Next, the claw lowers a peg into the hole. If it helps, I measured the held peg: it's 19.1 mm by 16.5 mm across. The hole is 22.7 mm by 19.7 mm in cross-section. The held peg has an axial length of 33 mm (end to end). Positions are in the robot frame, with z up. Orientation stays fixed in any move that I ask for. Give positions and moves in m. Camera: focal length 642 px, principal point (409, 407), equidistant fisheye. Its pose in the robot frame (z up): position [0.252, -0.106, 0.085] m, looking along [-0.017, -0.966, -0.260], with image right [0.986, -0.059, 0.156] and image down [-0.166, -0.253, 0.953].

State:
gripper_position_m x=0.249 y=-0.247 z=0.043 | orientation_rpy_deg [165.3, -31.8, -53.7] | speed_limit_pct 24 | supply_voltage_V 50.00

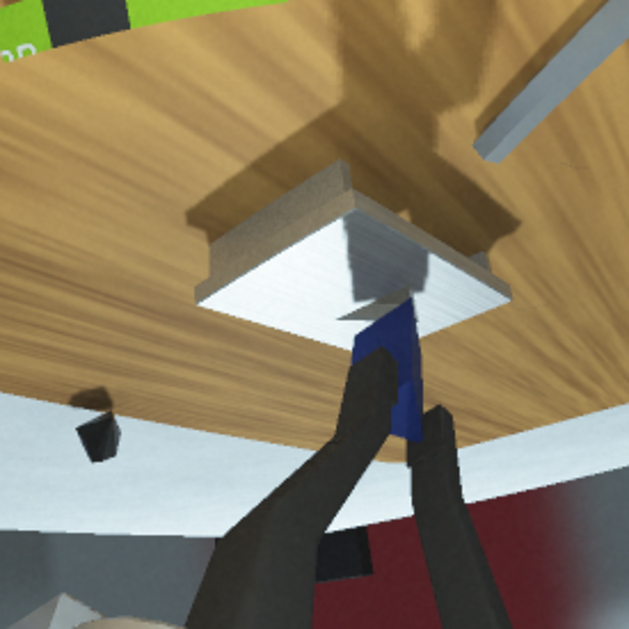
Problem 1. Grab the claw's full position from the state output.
x=0.249 y=-0.247 z=0.043
